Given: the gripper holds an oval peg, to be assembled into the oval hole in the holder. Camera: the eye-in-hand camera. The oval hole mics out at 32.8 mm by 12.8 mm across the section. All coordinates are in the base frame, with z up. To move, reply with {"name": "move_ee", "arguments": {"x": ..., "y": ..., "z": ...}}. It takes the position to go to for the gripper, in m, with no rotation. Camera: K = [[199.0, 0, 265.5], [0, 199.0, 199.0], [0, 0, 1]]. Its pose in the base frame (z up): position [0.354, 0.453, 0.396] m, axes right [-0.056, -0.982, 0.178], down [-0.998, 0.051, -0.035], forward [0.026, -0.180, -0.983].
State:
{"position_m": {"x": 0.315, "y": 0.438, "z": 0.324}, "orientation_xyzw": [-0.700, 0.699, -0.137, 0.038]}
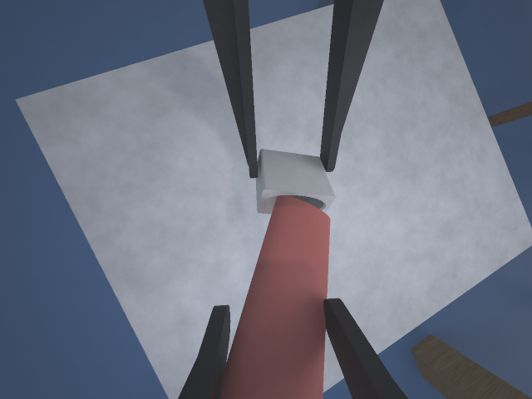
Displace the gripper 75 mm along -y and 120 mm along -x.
{"name": "move_ee", "arguments": {"x": 0.195, "y": 0.363, "z": 0.324}}
